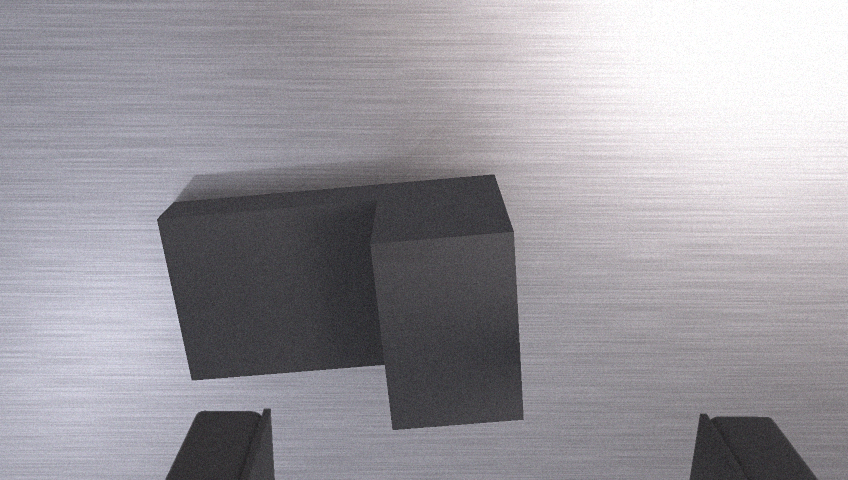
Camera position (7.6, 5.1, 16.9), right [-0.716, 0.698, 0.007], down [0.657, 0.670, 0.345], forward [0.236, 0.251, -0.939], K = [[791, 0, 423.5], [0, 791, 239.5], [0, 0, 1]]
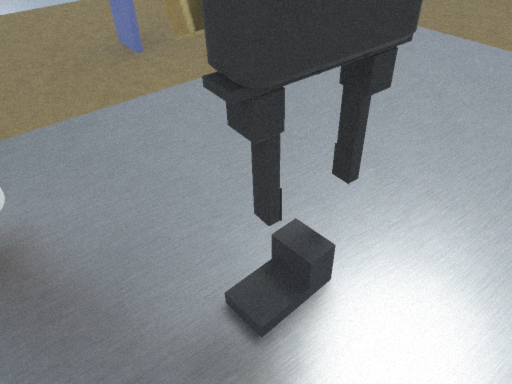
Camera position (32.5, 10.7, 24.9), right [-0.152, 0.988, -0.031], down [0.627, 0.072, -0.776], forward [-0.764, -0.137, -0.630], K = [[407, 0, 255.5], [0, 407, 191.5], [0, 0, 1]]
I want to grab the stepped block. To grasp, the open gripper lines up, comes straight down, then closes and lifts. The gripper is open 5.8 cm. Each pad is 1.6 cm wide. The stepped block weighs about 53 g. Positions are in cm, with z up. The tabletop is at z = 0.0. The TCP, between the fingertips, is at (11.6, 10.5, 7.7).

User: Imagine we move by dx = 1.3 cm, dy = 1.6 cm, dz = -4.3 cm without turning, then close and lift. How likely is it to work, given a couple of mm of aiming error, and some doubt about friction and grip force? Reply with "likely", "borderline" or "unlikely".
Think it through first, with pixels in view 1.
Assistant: Open fingertips: (327, 414) and (618, 417)
Their height above the table: 3.4 cm
Way in: clear.
The fingers overlap it by 0.4 cm from their tips.
Width at the pads: 2.6 cm
Once gripped, the pads press on it head-on.
Weight: about 53 g
Center of mass: (385, 289), 2.1 cm horizontally from the middle of where it's gripped
The pads can hold that.
Answer: likely

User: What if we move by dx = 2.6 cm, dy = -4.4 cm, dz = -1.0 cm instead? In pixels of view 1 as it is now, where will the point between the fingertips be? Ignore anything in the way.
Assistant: (138, 343)
